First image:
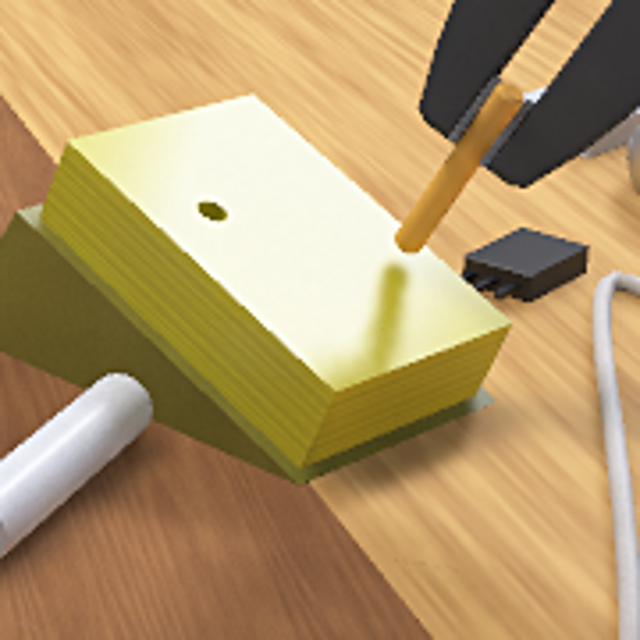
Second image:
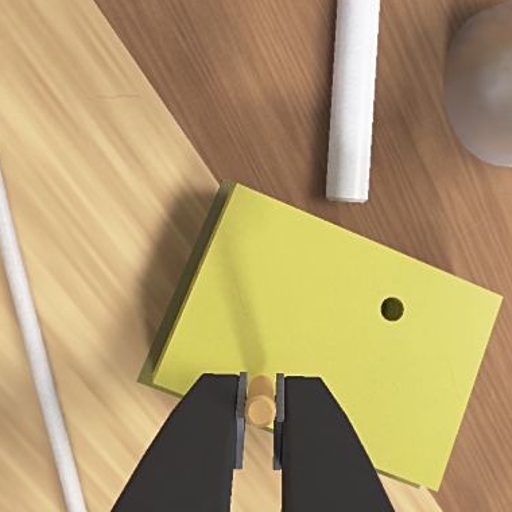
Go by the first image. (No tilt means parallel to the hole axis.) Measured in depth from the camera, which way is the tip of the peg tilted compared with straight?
Away from the camera
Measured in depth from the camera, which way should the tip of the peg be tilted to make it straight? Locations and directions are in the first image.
Toward the camera
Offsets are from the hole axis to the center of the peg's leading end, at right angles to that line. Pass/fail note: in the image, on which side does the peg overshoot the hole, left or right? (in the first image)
Right
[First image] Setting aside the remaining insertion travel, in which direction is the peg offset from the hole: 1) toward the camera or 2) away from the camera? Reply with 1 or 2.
2
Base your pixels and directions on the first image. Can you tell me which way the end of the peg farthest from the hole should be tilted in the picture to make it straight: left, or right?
Left
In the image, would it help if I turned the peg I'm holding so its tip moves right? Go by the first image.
Yes
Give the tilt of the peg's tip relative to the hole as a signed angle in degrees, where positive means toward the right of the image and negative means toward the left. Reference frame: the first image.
-8°
